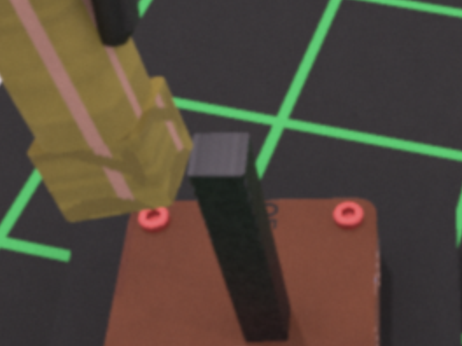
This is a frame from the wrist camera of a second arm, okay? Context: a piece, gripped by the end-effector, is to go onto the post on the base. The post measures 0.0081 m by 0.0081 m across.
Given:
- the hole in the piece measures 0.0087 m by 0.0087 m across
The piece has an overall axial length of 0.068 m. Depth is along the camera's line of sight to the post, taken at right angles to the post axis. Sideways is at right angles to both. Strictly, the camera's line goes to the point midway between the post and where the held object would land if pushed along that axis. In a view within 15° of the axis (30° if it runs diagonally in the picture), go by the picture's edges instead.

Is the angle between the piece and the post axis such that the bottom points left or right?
right
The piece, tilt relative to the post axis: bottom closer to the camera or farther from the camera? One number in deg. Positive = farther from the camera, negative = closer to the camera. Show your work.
If it were straight, the piece would be seen about 43° from end-on
It's seen about 61° from end-on
Its top leans 61 - 43 = 18° farther from the camera, so its bottom points closer to the camera
Answer: -18
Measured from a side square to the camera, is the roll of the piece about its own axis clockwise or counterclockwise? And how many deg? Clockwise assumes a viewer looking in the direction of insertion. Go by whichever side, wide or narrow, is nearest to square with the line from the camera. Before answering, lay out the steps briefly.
Across its bottom, its midline runs from [81, 190] to [184, 173]
Square to the camera, that would run from [80, 205] to [183, 160]
So it's rolled about 28° clockwise
Answer: clockwise, 28 deg
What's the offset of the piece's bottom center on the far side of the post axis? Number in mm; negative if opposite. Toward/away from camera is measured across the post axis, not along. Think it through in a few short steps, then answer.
Bottom at [132, 182], post at [218, 154]
Gap along the axis ≈ 7.9 mm
Pushed straight on, it lands at [148, 219]
Its miss has a component of 42.6 px closer to the camera
Scale that way ≈ 5.39 px/mm
Offset = 42.6 / 5.39 = 7.9 mm
Answer: -7.9
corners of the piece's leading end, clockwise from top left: [95, 159], [195, 142], [173, 207], [65, 224]
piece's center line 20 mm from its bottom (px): [61, 43]
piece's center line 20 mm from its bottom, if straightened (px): [83, 66]
